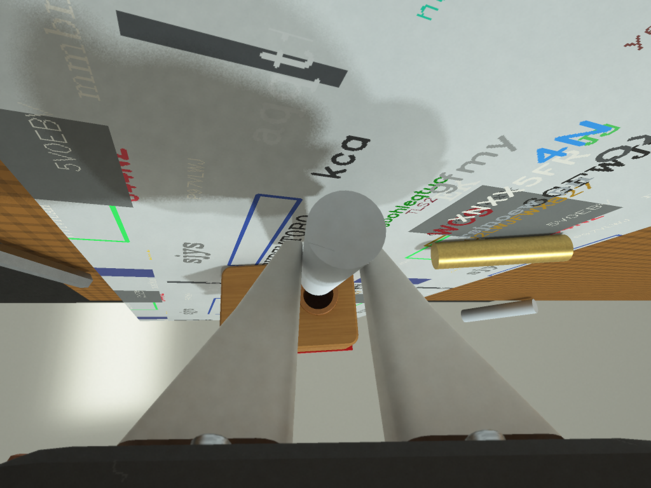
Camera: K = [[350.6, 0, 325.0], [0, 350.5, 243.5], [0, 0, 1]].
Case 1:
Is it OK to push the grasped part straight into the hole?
Not yet. Tilt the grasped part's back end 4° left and 7° up in the image, pivoting on its tip. Then guide it straight in.
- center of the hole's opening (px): (318, 294)
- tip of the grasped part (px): (318, 276)
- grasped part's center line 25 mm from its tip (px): (322, 269)
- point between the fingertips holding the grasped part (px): (330, 248)
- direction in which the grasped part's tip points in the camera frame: [-0.09, 0.20, 0.98]
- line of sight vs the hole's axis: 11°
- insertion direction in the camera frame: [-0.02, 0.32, 0.95]
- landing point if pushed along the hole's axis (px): (318, 294)
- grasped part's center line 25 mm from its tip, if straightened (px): (318, 261)
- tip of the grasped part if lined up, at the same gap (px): (318, 276)
